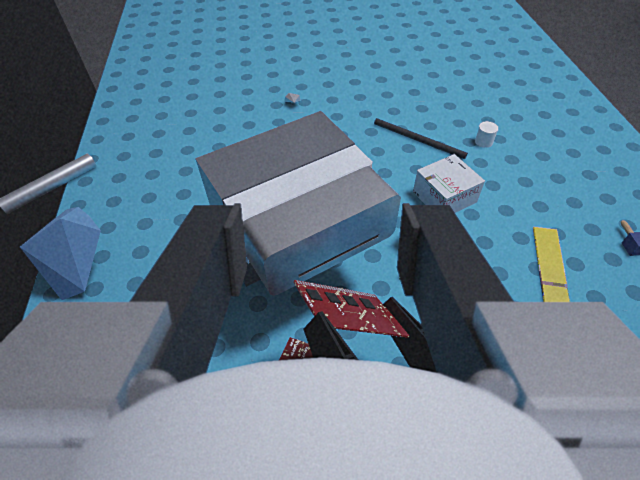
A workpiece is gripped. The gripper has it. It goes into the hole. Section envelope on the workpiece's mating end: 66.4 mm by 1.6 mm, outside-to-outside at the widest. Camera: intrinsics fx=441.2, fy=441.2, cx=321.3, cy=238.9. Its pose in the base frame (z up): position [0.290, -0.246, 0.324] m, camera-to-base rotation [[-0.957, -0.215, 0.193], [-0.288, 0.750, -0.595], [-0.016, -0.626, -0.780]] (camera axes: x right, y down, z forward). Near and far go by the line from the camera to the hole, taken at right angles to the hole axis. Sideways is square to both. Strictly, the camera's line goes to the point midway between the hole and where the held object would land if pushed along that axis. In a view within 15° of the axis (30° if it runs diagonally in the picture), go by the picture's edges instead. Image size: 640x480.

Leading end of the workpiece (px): (336,288)
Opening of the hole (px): (340,255)
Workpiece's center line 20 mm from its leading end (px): (349,306)
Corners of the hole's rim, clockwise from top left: (298,274), (379,234), (378,236), (299,277)
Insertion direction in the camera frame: [-0.52, -0.66, 0.54]
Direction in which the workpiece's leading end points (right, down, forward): [-0.39, -0.48, 0.79]
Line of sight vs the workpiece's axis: 44.4 deg
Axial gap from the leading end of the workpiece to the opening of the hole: 23.8 mm
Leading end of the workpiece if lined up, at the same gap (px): (359,278)
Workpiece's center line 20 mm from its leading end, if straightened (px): (353,310)
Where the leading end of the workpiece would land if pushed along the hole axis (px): (317,263)
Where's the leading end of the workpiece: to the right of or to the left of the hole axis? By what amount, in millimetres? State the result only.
Left, 16.1 mm
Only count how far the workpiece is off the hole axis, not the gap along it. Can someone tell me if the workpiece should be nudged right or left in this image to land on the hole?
It should be nudged right.
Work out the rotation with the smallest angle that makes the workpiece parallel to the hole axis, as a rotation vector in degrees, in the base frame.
[-12, -13, 7]
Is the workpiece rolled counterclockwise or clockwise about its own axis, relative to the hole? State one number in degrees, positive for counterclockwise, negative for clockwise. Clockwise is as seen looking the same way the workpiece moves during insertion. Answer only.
-36.8
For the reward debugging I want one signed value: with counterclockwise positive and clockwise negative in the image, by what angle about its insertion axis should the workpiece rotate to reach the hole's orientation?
36.8°
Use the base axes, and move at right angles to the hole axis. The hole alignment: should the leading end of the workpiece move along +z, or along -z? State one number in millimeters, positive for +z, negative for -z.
-3.2
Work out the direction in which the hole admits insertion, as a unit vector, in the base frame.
[0.75, -0.67, 0.00]
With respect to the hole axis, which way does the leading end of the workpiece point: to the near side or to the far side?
Far side
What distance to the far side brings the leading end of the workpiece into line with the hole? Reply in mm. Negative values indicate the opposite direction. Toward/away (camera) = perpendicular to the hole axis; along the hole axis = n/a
9.6
